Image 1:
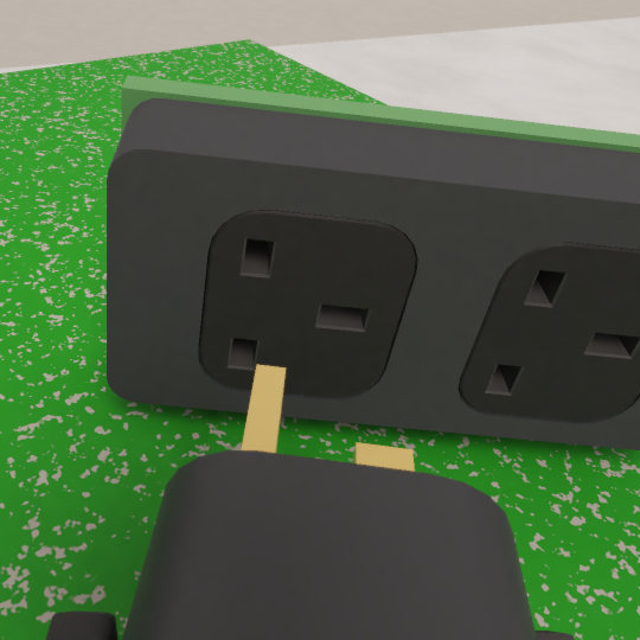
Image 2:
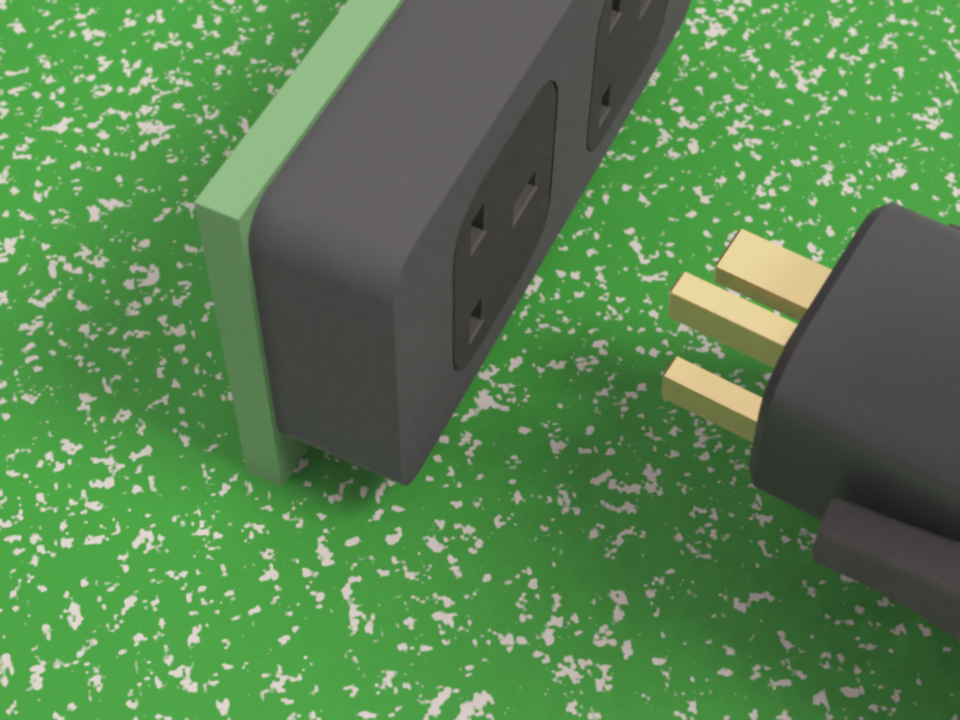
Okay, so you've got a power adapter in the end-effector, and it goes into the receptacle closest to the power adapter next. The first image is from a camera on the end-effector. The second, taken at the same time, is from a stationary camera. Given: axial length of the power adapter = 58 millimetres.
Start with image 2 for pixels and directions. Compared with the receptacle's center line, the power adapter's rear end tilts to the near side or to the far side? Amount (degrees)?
6° to the near side
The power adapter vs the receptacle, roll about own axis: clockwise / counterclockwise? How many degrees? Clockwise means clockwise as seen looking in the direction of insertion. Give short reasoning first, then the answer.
Across its tip, its midline runs from (663, 346) to (737, 235)
Matched to the receptacle, that would run from (663, 342) to (737, 239)
So it's rolled about 4° counterclockwise
=> 4° counterclockwise
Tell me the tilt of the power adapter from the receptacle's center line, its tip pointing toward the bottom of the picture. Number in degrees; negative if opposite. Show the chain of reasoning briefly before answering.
Tip at (701, 289)
30 mm back along its center line: (888, 377)
If it were straight, that would be at (896, 363)
The difference has a component of 16.2 px toward the bottom of the picture
At about 7.02 px/mm, that's 16.2 / 7.02 = 2.3 mm
Its rear end leans asin(2.3 / 30) = 4° that way, so its tip points toward the top of the picture
=> -4
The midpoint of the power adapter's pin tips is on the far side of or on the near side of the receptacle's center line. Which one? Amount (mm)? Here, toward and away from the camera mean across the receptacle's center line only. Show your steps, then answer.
Image 2: tip at (701, 289), receptacle at (505, 230)
Image 1: tip at (330, 446), receptacle at (302, 314)
Let g be the gap along the axis, d the offset away from image 2's camera, and s the offset downward in image 2
s ≈ -2.0 mm
In image 2 it looks 30.3 mm out along the axis: 0.97 g + 0.25 d = 30.3
In image 1 it looks 19.5 mm out along the axis: 0.62 g + 0.72 d + 0.32 s = 19.5
Solving: g = 30.9 mm, d = 1.4 mm
=> 1.4 mm to the far side
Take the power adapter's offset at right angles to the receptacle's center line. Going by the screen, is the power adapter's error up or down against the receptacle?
The error is up on the screen.
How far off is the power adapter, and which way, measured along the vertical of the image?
2.0 mm toward the top
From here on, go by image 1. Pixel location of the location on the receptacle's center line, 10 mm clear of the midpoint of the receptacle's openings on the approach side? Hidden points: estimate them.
(305, 350)
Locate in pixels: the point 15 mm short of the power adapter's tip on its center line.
(326, 532)
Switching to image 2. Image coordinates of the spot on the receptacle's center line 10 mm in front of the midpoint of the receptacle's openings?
(565, 252)
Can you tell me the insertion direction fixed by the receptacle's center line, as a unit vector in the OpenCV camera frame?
[-0.90, -0.36, 0.24]
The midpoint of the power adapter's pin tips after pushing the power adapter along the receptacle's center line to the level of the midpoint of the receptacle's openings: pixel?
(512, 218)
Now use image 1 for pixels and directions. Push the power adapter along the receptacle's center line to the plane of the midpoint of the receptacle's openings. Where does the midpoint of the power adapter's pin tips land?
(315, 315)
